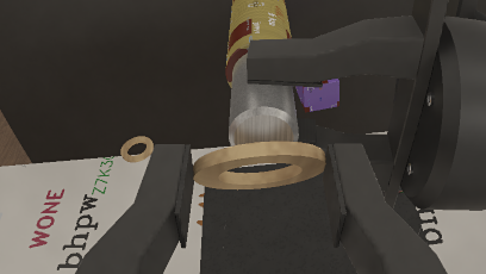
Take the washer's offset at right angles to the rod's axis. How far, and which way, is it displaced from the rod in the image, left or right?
1.8 mm left

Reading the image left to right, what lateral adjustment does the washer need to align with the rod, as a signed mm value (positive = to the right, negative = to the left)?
+1.8 mm

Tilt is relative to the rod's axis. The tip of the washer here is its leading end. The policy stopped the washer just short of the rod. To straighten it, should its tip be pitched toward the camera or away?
Its tip should be pitched away from the camera.

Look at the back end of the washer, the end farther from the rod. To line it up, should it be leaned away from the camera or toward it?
Toward it

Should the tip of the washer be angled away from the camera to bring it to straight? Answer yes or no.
yes

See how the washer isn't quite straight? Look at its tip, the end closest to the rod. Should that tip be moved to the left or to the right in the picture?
Right

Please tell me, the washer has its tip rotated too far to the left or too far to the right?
Too far to the left.

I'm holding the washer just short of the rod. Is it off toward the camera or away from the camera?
It's off toward the camera.

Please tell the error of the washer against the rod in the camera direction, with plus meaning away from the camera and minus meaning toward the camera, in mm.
-4.9 mm

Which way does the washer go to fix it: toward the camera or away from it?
Away from the camera, 4.9 mm.
